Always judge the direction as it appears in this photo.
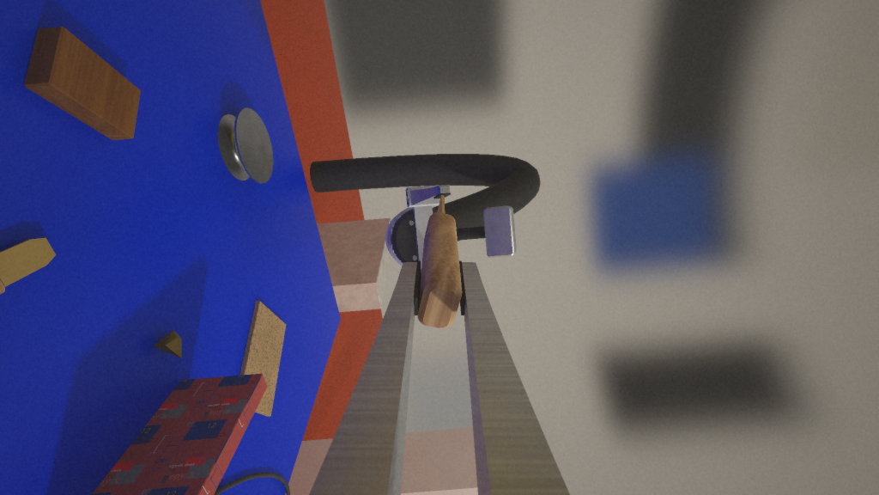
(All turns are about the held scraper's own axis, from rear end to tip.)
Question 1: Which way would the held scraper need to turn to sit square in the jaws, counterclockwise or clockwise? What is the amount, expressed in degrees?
12.8° counterclockwise

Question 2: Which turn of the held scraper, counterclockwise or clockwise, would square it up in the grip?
counterclockwise
